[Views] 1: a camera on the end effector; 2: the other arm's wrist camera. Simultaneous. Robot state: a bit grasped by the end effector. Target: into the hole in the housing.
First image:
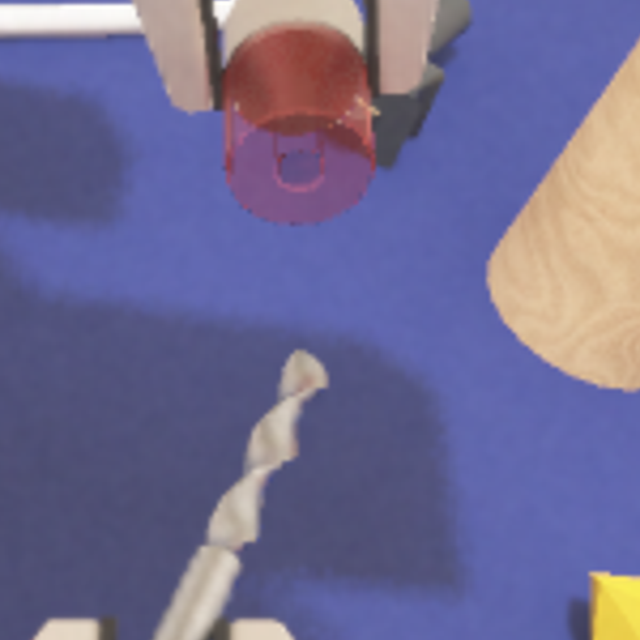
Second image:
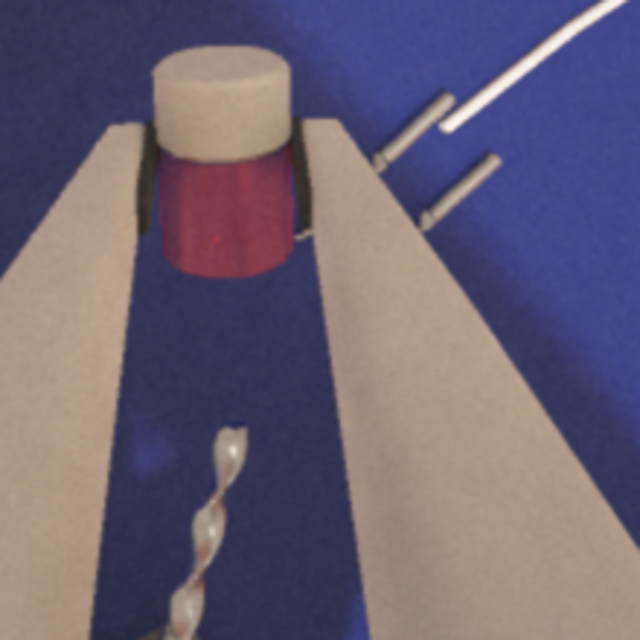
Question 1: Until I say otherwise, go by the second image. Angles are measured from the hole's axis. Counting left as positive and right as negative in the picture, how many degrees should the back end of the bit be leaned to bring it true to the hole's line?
-17°
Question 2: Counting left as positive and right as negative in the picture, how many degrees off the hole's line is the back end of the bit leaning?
17°
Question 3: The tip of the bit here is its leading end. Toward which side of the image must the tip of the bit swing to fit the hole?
Left
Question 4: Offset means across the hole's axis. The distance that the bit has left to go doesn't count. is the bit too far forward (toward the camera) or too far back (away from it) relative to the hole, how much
too far back, 1.4 mm
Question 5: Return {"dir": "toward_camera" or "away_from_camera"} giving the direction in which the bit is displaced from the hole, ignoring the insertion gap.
{"dir": "away_from_camera"}
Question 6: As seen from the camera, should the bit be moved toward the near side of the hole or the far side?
near
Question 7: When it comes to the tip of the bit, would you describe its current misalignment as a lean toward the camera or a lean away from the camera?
Away
